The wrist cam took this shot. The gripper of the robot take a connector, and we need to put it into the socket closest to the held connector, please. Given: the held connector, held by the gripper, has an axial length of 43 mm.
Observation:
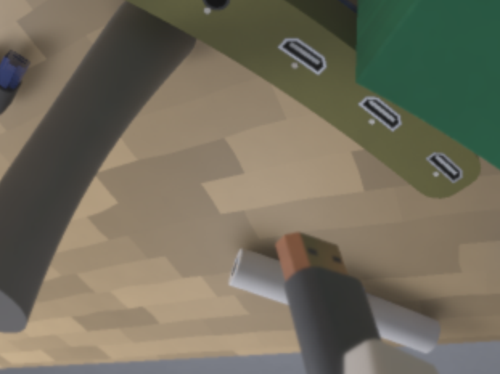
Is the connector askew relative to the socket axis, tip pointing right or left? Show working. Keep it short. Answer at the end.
Tip at (311, 244)
20 mm back along its center line: (340, 337)
If it were straight, that would be at (298, 335)
The difference has a component of 42.3 px right
At about 5.98 px/mm, that's 42.3 / 5.98 = 7.1 mm
Its back end leans asin(7.1 / 20) = 21° that way, so its tip points left
=> left
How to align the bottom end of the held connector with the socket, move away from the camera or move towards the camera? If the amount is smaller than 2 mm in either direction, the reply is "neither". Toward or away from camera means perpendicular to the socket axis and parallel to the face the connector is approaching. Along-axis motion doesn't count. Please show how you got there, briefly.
Tip at (311, 244), socket at (304, 54)
Gap along the axis ≈ 84.5 mm
Pushed straight in, it lands at (335, 48)
Its miss has a component of 11.3 px towards the camera
Scale that way ≈ 2.71 px/mm
Offset = 11.3 / 2.71 = 4.2 mm
=> away
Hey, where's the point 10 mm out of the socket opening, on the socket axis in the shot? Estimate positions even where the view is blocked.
(301, 68)
